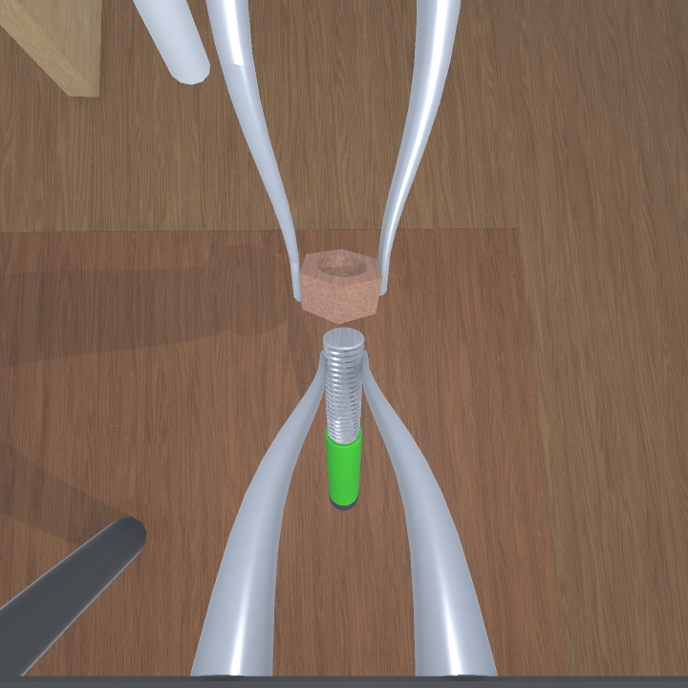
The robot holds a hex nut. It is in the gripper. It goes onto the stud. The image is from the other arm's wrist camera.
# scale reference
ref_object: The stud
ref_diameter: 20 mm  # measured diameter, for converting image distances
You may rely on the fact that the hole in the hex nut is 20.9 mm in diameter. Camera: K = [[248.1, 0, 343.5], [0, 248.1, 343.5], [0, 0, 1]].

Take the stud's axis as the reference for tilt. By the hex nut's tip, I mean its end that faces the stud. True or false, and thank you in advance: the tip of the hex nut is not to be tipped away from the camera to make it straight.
True
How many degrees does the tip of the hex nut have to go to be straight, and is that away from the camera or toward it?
8°, toward the camera
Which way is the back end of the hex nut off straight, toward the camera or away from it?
Toward the camera, by 8°.
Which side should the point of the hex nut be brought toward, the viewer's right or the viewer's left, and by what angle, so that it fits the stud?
The viewer's right, 4°
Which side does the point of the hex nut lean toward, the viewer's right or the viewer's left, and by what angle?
The viewer's left, 4°
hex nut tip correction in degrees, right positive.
4
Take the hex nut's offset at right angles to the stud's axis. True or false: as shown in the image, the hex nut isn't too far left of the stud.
False
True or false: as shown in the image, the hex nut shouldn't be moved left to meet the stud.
True
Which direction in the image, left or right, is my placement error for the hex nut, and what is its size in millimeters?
Left, 1.8 mm
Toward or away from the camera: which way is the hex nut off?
Away from the camera
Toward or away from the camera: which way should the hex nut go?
Toward the camera
